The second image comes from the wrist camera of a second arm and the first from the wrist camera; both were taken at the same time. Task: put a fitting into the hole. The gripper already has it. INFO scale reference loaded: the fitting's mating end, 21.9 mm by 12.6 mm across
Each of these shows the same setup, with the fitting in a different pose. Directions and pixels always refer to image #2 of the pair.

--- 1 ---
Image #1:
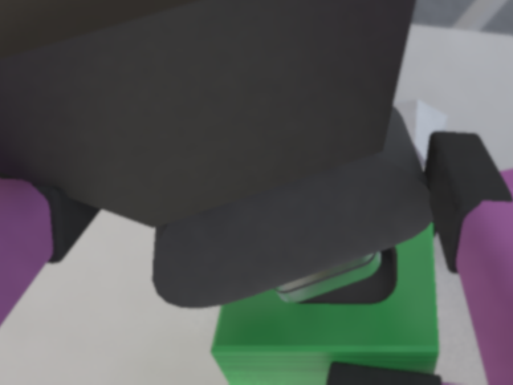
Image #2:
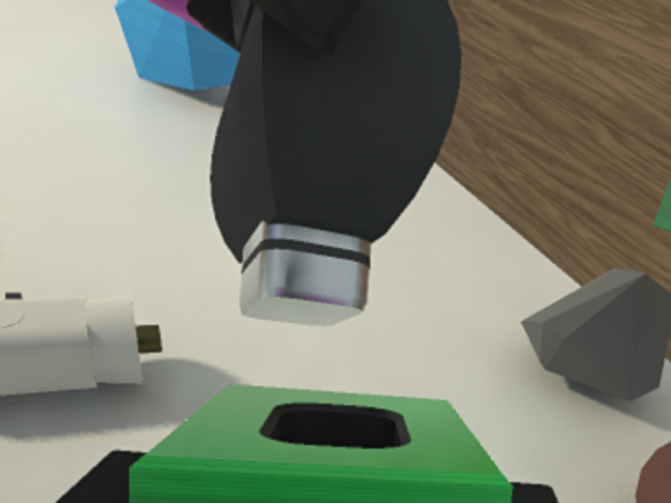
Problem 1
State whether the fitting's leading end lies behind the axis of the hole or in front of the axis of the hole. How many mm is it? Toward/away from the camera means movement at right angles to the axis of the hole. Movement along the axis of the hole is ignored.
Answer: behind, 1.8 mm
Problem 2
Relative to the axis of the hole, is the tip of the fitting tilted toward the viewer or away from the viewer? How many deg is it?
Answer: toward, 11°
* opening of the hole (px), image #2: [338, 422]
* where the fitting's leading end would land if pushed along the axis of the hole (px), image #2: [293, 417]

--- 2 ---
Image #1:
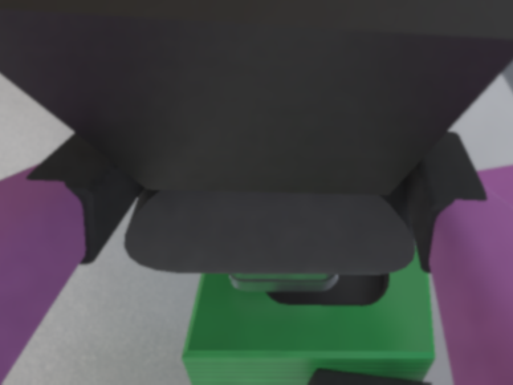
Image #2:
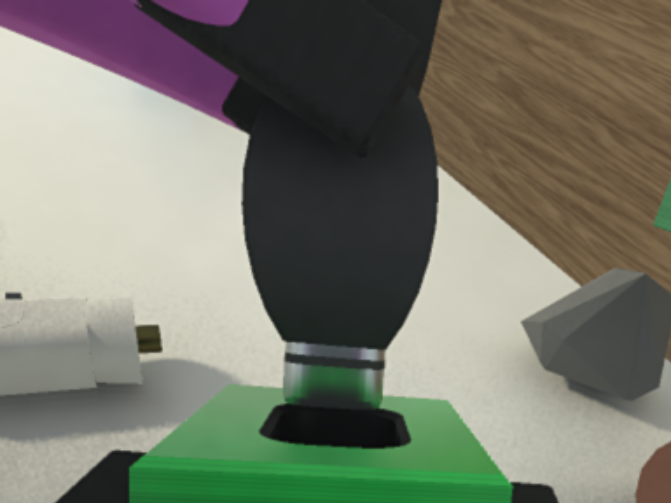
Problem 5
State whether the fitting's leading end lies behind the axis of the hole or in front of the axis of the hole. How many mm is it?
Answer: behind, 8.6 mm
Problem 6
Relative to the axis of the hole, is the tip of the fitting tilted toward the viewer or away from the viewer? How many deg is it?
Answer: toward, 2°
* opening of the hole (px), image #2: [338, 422]
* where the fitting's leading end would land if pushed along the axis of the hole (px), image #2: [333, 410]

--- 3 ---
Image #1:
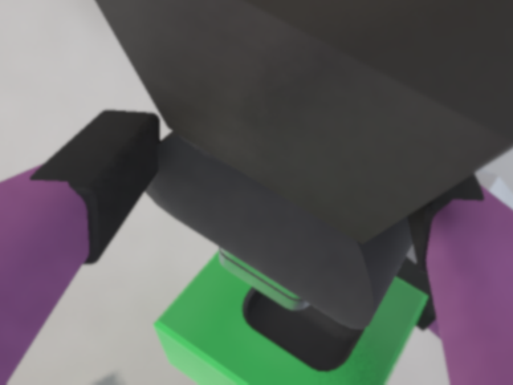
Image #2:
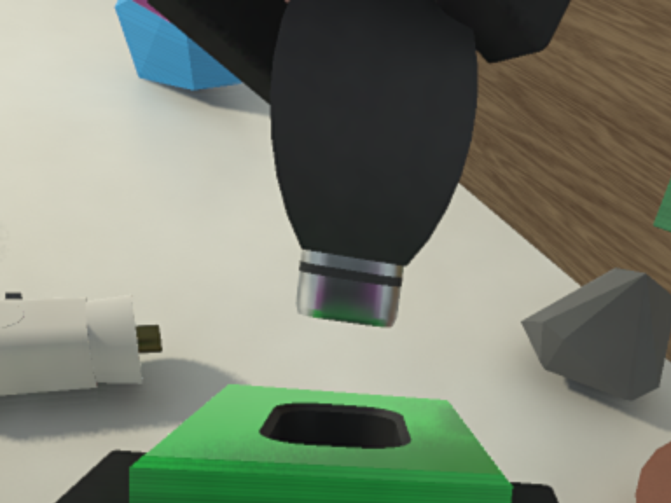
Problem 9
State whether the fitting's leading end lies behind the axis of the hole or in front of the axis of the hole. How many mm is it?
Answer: behind, 8.1 mm
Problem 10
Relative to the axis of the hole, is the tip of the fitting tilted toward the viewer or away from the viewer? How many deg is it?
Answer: away, 4°
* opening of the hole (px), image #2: [338, 422]
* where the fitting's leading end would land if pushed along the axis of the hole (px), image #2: [339, 411]

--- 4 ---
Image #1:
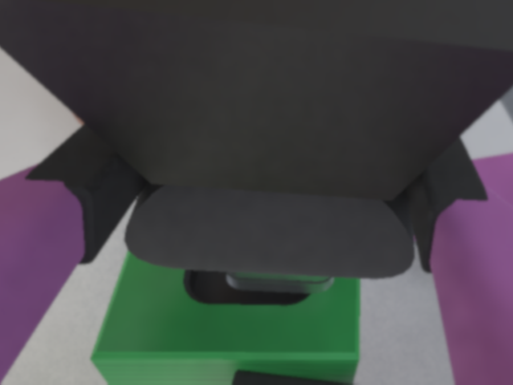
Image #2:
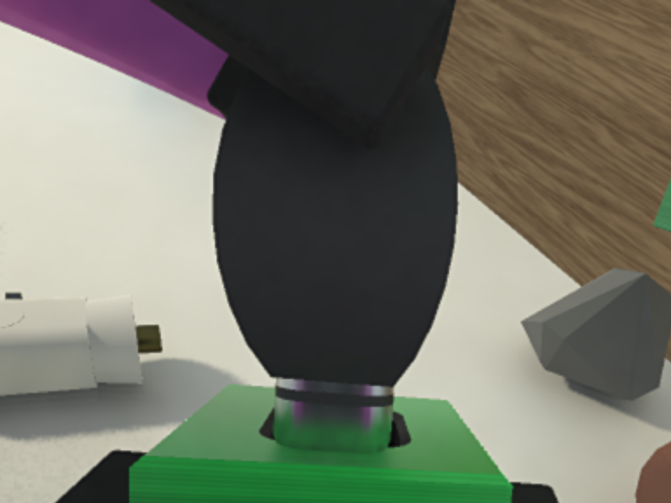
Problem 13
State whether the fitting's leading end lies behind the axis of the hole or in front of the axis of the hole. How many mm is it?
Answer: in front, 5.9 mm
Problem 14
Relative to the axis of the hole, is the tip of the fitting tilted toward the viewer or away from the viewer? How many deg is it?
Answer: 0°
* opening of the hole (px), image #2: [338, 422]
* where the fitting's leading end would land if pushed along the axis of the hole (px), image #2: [335, 432]
